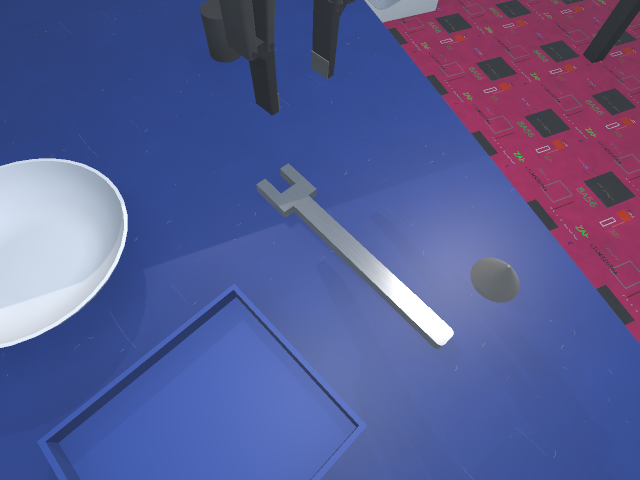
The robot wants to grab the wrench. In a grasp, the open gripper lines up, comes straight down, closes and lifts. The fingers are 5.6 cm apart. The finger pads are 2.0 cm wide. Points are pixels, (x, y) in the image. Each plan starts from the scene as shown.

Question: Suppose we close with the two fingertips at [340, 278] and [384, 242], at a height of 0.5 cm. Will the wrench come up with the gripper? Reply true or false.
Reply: true

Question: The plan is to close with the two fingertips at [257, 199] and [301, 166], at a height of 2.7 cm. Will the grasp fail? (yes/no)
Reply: yes

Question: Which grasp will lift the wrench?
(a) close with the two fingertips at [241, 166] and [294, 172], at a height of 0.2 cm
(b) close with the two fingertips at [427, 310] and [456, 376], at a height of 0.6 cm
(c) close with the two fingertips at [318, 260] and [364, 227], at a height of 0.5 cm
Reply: (c)
